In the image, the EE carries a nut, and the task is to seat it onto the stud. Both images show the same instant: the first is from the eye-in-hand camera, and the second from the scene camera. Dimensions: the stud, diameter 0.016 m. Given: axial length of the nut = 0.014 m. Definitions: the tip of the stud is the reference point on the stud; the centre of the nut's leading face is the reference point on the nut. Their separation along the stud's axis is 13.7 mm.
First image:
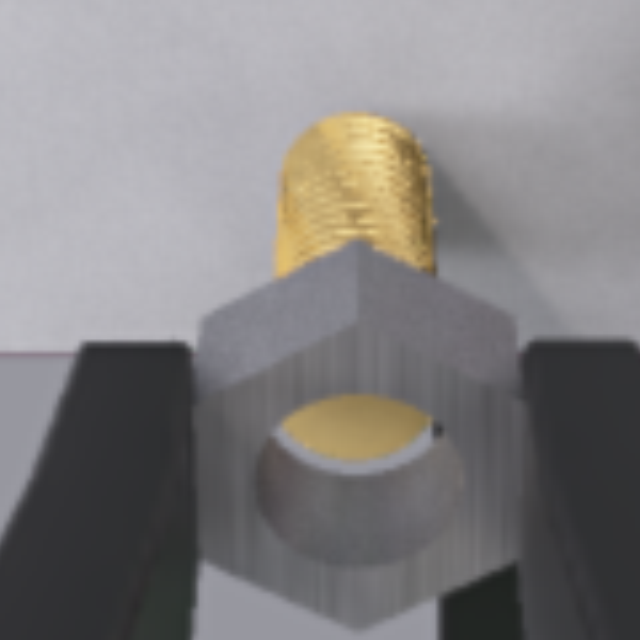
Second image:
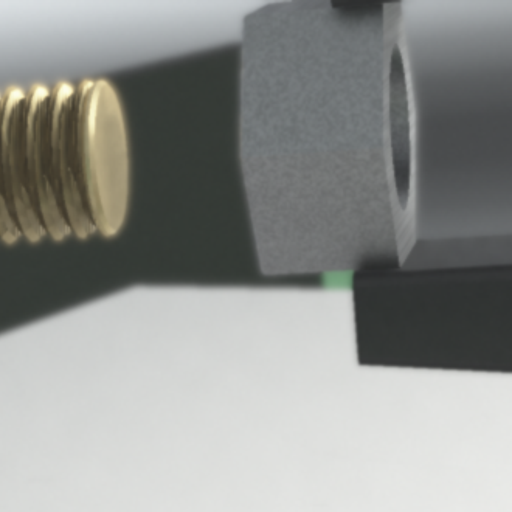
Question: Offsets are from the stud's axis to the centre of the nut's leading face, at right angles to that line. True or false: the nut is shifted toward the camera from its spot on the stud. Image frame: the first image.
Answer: True
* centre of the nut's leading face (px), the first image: (357, 392)
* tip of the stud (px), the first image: (355, 392)
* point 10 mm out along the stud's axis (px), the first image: (355, 453)
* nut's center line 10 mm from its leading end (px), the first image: (358, 458)
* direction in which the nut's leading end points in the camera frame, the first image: [0.02, -0.54, 0.84]
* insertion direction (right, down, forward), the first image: [0.03, -0.54, 0.84]
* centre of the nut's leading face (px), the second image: (263, 137)
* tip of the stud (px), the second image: (111, 157)
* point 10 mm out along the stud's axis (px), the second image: (211, 149)
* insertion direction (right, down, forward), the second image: [-0.95, 0.04, 0.32]
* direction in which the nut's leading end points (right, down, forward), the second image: [-0.95, 0.03, 0.32]
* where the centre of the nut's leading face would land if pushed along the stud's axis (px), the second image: (129, 147)
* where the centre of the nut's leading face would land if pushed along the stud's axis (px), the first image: (357, 309)
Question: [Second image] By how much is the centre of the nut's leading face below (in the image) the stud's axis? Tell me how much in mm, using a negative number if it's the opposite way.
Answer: -1
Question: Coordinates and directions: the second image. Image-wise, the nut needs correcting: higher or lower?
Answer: Lower
